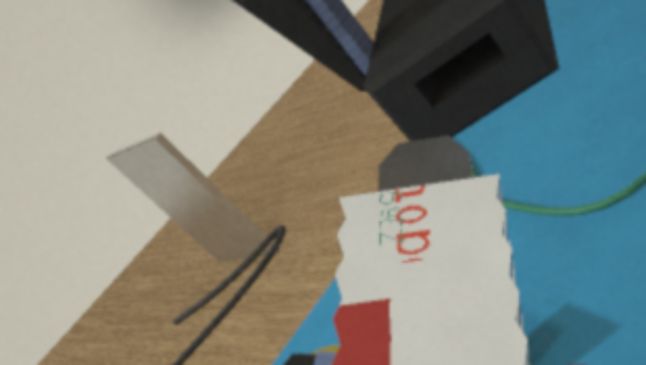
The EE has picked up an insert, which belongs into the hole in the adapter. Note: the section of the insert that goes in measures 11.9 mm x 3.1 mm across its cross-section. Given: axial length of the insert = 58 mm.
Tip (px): (424, 144)
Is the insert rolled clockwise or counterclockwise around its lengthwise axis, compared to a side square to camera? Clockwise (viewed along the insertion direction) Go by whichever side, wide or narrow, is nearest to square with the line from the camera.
Counterclockwise
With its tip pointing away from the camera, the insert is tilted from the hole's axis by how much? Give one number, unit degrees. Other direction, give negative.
-6
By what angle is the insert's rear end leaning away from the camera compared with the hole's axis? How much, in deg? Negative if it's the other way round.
6
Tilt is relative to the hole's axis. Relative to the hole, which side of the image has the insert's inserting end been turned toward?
Left
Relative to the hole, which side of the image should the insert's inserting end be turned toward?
Right
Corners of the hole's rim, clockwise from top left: (413, 84), (489, 32), (507, 58), (433, 108)
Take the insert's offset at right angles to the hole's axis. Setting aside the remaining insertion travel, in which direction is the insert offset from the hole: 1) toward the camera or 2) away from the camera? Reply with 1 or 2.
2
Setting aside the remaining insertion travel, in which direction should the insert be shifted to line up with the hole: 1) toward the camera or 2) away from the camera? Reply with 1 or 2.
1
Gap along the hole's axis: 14 mm
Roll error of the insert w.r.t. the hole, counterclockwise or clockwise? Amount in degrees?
Clockwise, 28°
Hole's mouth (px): (460, 71)
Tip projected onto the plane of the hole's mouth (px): (428, 96)
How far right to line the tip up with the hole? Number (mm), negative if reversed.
5
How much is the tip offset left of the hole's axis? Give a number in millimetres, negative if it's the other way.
5
